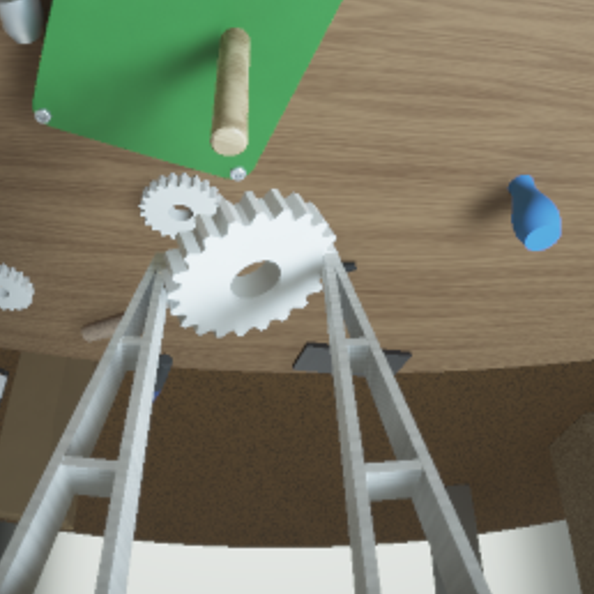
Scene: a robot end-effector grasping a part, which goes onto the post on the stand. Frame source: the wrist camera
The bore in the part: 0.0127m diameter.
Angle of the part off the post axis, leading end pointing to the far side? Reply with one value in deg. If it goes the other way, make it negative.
5
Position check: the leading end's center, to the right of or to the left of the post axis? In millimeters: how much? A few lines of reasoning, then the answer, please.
Leading end at (244, 258), post at (228, 143)
Gap along the axis ≈ 33.6 mm
Pushed straight on, it lands at (246, 164)
Its miss has a component of 19.2 px right
Scale that way ≈ 3.62 px/mm
Offset = 19.2 / 3.62 = 5.3 mm
=> Right, 5.3 mm
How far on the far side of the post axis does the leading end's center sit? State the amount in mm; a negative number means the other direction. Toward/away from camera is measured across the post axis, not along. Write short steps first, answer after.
Leading end at (244, 258), post at (228, 143)
Gap along the axis ≈ 33.6 mm
Pushed straight on, it lands at (246, 164)
Its miss has a component of 19.5 px to the far side
Scale that way ≈ 2.71 px/mm
Offset = 19.5 / 2.71 = 7.2 mm
=> 7.2
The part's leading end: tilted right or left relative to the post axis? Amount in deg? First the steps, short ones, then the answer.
Leading end at (244, 258)
10 mm back along its center line: (260, 287)
If it were straight, that would be at (244, 291)
The difference has a component of 15.8 px right
At about 4.35 px/mm, that's 15.8 / 4.35 = 3.6 mm
Its back end leans asin(3.6 / 10) = 21° that way, so its leading end points left
=> Left, 21 degrees
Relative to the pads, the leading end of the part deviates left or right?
Left
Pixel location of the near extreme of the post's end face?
(228, 131)
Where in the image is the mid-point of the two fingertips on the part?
(246, 265)
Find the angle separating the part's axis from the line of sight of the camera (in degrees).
50 degrees
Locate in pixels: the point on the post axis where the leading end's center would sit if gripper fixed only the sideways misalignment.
(223, 237)
